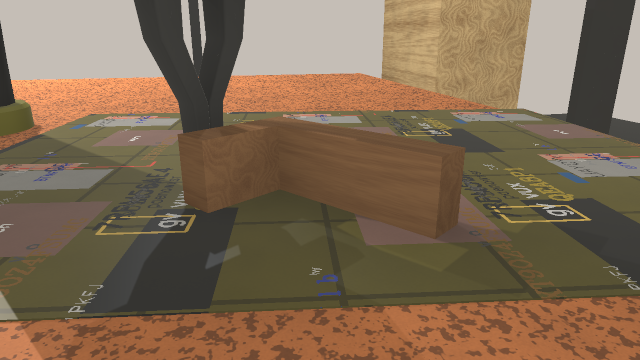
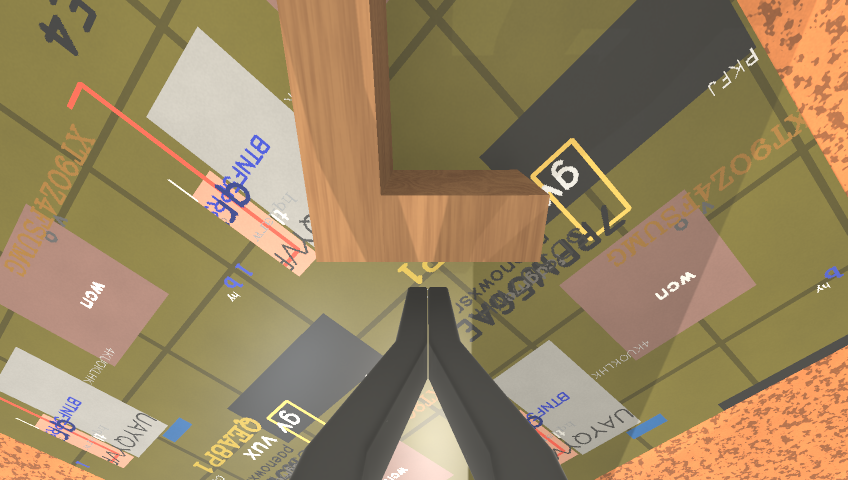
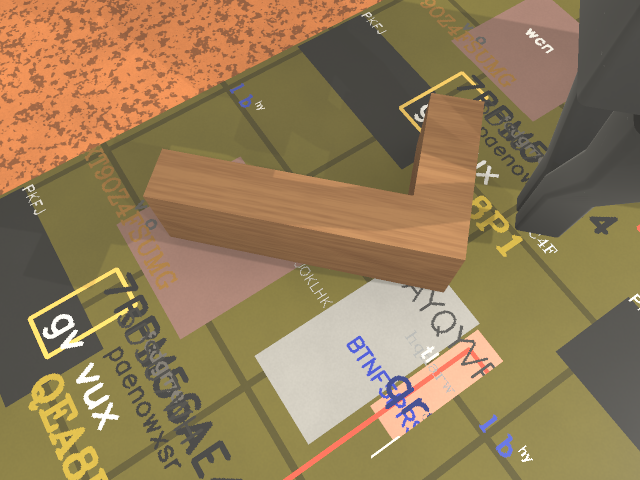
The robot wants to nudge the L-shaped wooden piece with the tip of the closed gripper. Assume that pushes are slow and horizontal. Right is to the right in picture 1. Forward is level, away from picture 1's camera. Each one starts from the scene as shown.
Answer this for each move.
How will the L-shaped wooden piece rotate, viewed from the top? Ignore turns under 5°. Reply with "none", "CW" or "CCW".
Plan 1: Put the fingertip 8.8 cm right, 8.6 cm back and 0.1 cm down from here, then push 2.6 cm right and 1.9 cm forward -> CCW
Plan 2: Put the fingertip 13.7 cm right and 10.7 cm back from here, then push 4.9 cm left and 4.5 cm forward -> none
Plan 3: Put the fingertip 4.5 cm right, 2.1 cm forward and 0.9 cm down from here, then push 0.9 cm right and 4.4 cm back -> CCW
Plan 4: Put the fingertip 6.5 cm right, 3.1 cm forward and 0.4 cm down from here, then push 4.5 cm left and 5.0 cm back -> CCW
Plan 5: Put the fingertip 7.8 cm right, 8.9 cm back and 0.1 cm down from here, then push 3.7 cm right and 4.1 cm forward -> CCW
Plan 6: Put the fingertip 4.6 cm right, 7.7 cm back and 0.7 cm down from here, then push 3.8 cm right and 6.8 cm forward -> CCW
